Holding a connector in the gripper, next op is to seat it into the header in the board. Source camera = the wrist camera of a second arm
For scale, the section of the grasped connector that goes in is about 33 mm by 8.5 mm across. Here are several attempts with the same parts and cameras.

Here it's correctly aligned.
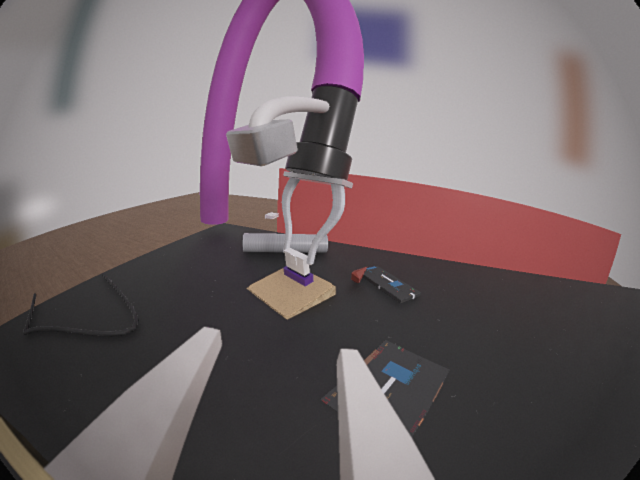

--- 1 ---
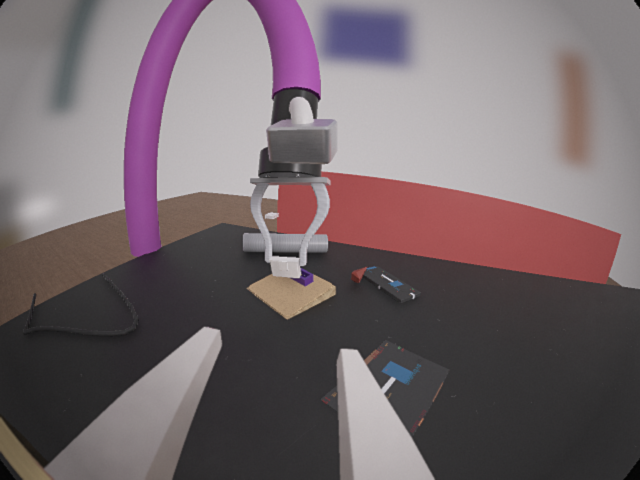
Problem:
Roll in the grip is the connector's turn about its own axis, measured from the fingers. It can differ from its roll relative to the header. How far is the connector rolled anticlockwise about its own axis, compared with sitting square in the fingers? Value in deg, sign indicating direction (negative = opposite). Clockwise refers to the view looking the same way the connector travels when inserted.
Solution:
0
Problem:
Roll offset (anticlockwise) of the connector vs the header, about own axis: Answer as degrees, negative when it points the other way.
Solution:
30
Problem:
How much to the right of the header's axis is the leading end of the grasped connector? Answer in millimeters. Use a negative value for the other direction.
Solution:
-13.5

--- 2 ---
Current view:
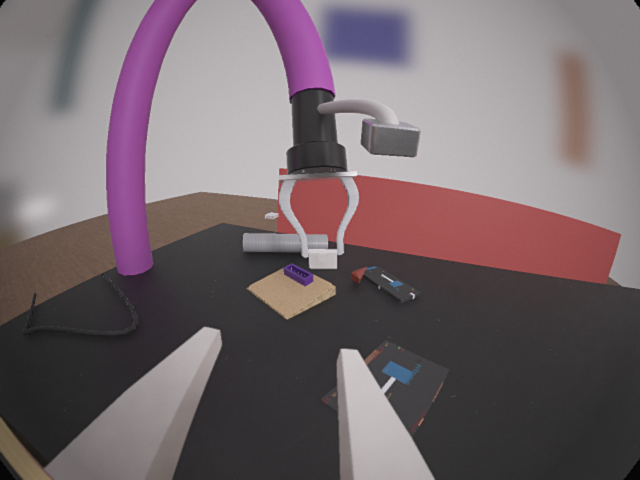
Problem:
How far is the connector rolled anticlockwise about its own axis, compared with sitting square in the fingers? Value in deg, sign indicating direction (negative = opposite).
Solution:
-10
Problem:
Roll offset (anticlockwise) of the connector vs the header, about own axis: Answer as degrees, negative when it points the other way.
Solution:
38
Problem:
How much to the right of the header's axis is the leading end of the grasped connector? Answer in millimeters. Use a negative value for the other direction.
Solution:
31.0
